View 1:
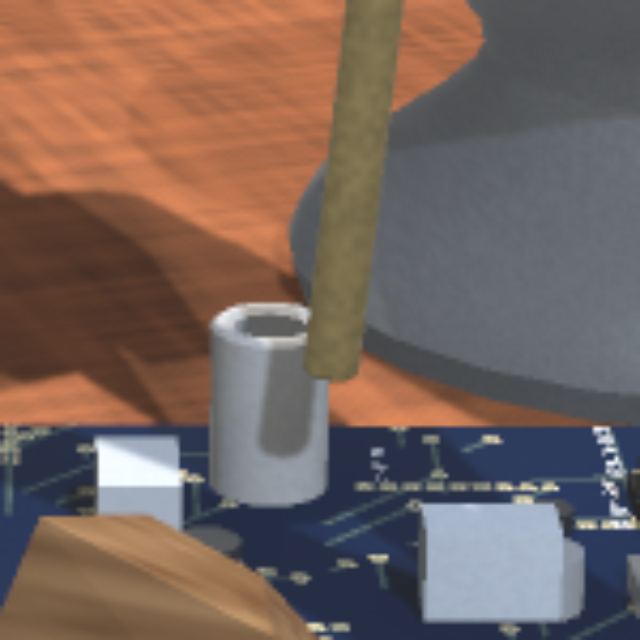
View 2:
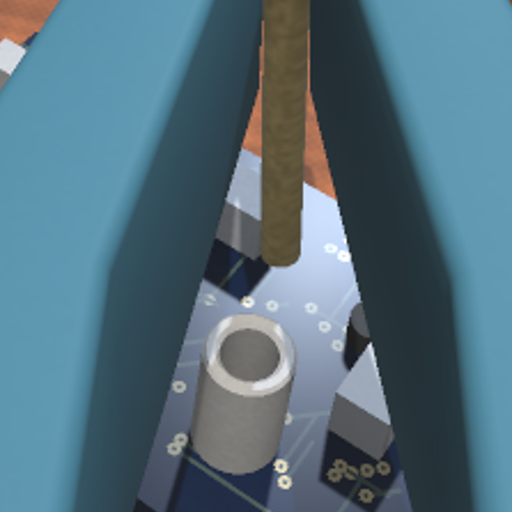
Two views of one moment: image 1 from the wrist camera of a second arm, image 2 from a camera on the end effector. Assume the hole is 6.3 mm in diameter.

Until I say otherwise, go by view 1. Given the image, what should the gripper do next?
Tilt the held peg's top 5.0 degrees left and 3.3 degrees to the near side, pivoting on its tip. Shift the held peg 4.9 mm left and 12.1 mm to the far side. Then guide it straight in.
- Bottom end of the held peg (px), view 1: (330, 373)
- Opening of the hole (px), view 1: (271, 321)
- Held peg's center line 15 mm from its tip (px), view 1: (351, 193)
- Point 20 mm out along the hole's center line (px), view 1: (276, 91)
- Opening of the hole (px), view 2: (250, 351)
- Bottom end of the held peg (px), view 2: (280, 253)
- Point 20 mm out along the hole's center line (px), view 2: (273, 223)
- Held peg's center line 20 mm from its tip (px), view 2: (283, 124)
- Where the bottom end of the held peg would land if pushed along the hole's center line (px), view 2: (279, 255)
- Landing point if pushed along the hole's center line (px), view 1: (329, 377)

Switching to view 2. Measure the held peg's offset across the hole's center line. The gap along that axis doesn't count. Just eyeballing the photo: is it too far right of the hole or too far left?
It's too far right.
